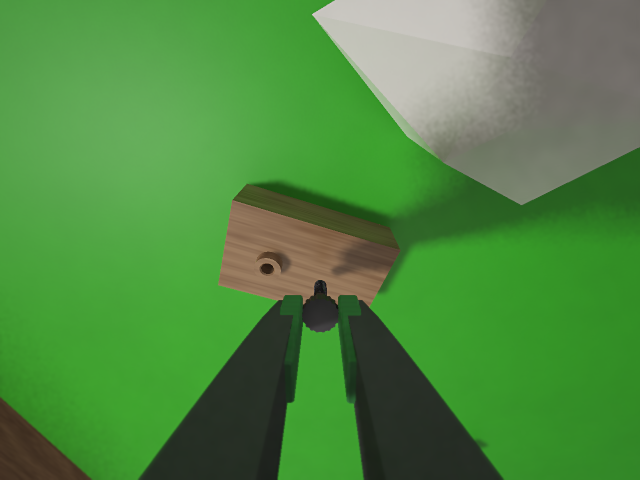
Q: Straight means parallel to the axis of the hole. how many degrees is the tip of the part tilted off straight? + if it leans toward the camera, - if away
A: -14°
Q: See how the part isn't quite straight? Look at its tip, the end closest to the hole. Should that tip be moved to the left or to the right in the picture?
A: Left
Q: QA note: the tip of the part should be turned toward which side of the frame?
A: Left
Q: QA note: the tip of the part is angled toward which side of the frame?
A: Right
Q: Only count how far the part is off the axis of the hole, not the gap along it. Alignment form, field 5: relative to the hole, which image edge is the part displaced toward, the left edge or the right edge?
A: Right edge
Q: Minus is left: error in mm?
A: 22.2 mm
